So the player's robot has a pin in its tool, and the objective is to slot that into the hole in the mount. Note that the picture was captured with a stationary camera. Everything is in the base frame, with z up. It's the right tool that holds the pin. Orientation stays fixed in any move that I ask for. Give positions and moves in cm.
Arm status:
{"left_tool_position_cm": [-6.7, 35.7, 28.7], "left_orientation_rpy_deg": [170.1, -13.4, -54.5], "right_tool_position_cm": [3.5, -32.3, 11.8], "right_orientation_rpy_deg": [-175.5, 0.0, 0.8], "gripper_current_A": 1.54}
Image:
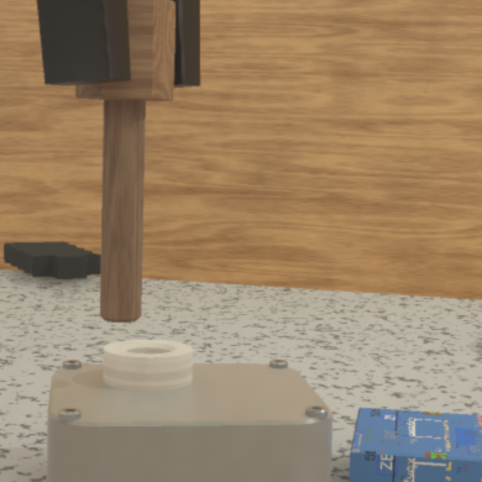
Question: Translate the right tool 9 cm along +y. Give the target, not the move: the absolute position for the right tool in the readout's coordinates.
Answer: [3.5, -23.3, 11.8]
